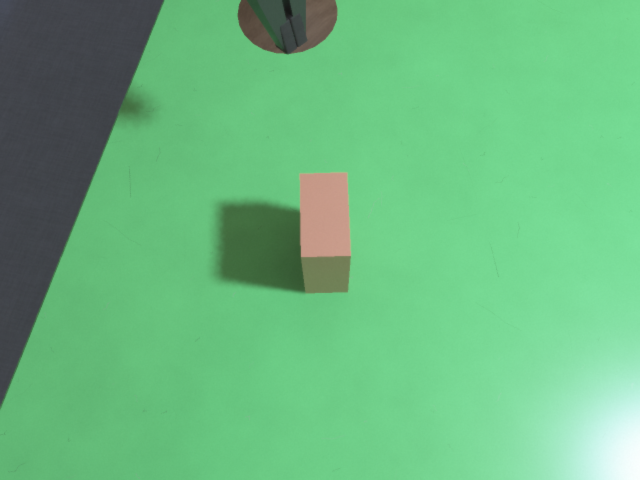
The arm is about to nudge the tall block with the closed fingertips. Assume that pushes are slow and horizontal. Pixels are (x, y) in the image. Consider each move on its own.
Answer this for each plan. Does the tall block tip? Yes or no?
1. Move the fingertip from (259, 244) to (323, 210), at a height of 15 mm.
No
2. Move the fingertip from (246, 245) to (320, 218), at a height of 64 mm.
Yes
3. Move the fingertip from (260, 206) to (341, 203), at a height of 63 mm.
Yes
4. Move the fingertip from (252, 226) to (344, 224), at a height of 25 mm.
No
